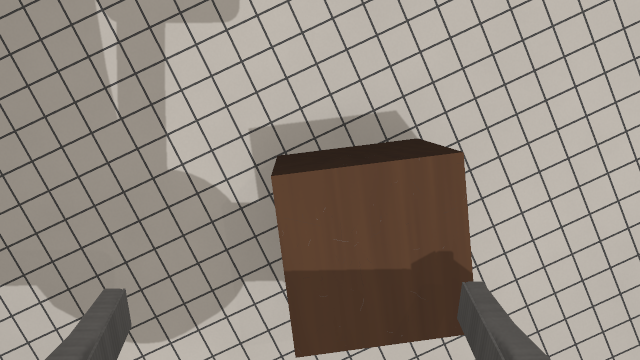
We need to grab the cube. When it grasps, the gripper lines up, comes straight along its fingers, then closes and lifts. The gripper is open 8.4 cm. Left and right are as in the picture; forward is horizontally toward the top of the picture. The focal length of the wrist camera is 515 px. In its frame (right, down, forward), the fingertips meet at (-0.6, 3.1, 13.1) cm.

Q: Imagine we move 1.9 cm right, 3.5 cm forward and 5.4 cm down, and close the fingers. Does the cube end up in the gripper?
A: Yes.

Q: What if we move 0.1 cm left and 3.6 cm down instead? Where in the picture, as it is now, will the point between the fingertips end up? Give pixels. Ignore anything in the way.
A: (293, 260)

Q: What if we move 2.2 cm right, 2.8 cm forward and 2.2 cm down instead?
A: (371, 181)

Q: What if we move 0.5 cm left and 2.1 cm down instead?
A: (277, 276)
